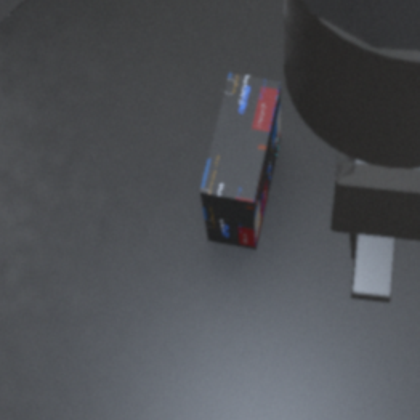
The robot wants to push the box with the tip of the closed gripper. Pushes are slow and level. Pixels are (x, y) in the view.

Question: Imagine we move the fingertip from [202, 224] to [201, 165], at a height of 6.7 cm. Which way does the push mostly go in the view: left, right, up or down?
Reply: up

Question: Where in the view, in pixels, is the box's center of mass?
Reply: [243, 163]

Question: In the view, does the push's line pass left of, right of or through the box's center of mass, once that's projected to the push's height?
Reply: Left of it

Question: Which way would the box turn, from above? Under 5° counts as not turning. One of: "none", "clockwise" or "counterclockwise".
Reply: clockwise
